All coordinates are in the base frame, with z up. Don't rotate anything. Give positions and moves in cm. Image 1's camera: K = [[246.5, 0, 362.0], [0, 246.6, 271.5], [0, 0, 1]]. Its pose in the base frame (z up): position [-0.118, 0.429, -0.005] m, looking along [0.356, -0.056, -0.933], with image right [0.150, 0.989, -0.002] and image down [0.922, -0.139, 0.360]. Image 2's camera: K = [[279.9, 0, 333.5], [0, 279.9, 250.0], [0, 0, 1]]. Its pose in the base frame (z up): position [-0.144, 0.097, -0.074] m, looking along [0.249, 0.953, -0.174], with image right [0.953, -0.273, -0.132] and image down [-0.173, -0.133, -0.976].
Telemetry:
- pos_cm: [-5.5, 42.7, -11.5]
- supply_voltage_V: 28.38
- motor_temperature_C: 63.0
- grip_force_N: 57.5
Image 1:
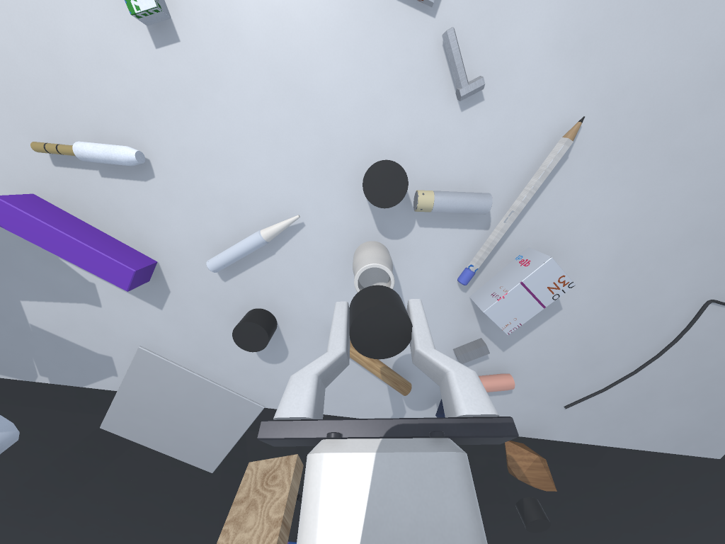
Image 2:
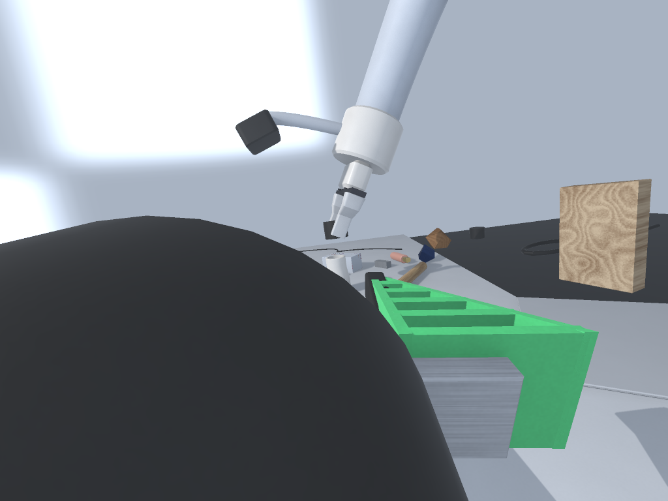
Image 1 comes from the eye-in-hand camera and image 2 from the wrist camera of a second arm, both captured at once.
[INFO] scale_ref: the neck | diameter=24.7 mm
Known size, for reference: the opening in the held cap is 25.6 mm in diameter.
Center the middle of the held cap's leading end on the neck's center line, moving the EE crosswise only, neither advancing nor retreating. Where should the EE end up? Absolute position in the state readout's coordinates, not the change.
[-6.0, 42.8, -11.5]
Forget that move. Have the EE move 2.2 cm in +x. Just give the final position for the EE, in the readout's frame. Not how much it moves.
[-3.3, 42.7, -11.5]
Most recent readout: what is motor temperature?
63.0 C
